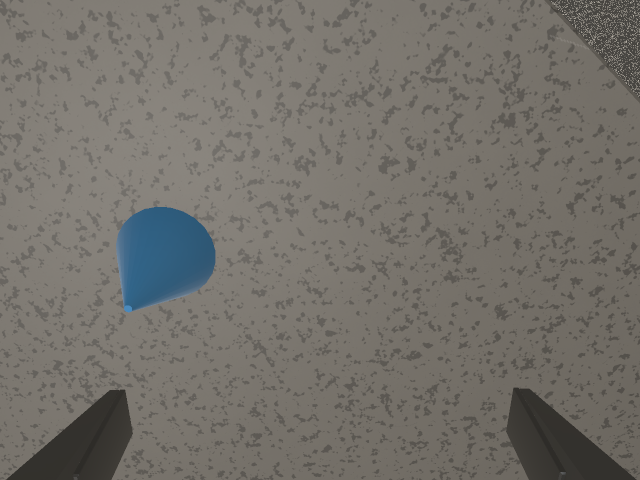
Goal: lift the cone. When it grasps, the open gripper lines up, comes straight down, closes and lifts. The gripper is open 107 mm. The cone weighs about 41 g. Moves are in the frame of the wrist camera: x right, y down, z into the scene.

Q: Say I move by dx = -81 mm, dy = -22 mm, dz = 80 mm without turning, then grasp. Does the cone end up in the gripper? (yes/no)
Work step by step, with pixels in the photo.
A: Open fingertips: (12, 298) and (257, 297)
Their height above the table: 53 mm
Way in: clear.
The fingers overlap it by 6 mm from their tips.
Width at the pads: 7 mm
Once gripped, the pads press on it about 25° from head-on.
Weight: about 41 g
Center of mass: (157, 266), 0 mm horizontally from the middle of where it's gripped
The pads can hold that.
Answer: yes
